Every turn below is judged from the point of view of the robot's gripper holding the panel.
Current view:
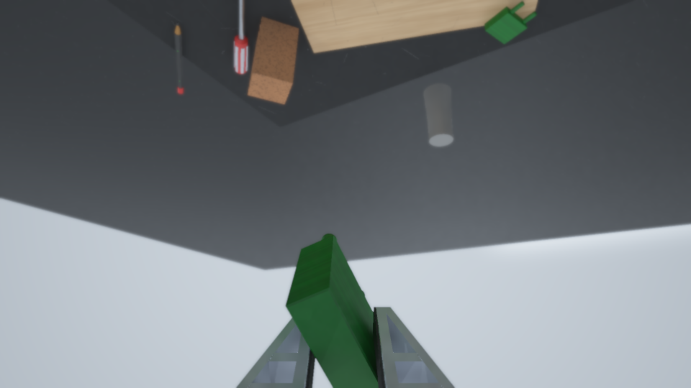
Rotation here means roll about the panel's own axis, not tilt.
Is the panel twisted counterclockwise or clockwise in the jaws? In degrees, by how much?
Counterclockwise, 25.0°

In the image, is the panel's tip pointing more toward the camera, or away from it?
Away
